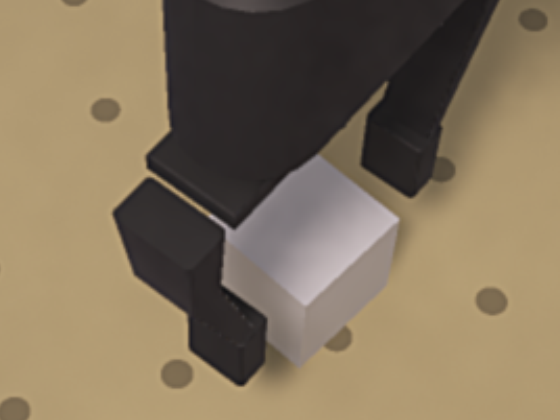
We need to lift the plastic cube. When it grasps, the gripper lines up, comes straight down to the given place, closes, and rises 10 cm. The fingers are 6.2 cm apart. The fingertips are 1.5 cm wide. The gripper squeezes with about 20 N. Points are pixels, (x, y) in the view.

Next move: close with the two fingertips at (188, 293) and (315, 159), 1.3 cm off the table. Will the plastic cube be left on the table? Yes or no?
No
